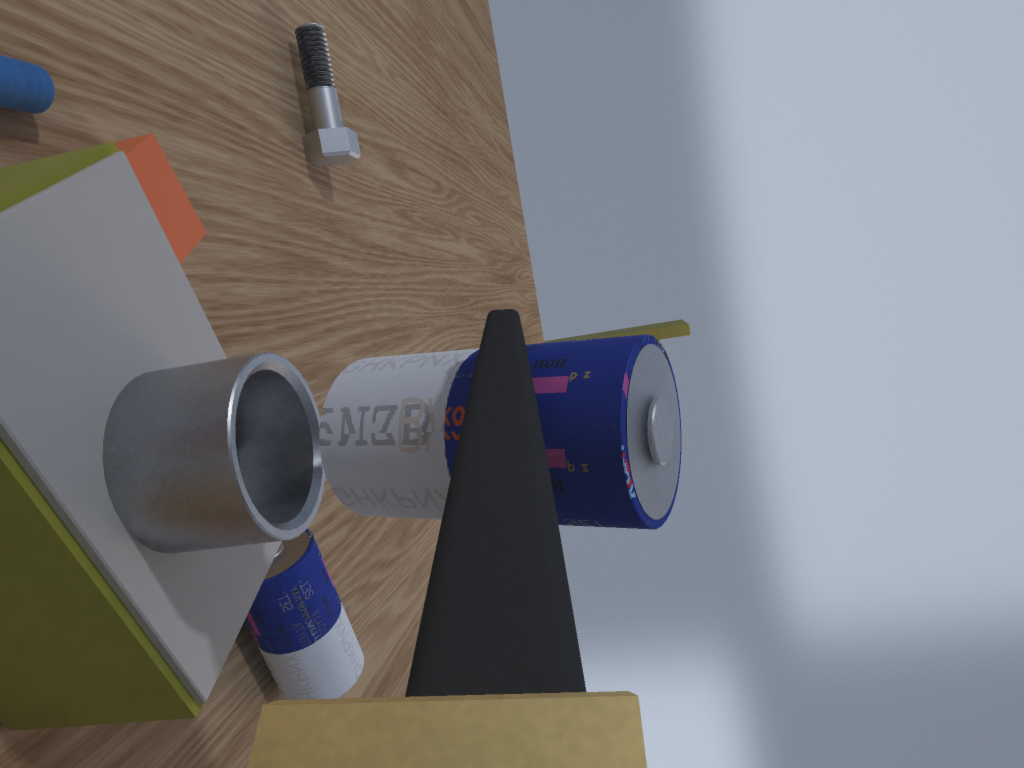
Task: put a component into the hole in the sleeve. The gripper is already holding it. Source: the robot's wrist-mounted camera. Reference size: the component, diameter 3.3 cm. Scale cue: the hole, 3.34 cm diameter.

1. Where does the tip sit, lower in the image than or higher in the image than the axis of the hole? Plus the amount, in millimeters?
1.0 mm lower

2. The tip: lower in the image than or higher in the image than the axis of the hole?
lower

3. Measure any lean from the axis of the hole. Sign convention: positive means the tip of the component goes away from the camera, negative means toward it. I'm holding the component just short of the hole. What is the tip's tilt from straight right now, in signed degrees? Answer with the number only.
18

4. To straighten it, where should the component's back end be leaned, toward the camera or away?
It should be leaned away from the camera.

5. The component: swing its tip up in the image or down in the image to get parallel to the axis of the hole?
down

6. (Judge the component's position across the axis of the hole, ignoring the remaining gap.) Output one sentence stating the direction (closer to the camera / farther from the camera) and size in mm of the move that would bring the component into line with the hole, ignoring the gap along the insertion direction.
Move it 0.8 mm farther from the camera.

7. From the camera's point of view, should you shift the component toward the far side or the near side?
The far side
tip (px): (373, 436)
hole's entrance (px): (283, 444)
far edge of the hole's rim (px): (318, 439)
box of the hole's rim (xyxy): [240, 368, 319, 522]
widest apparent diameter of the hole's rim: 155 px
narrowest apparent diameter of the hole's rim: 78 px
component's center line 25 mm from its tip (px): (475, 434)
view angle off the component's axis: 51 deg
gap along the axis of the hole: 20.9 mm
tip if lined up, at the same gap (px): (374, 431)
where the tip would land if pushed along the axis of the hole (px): (282, 449)
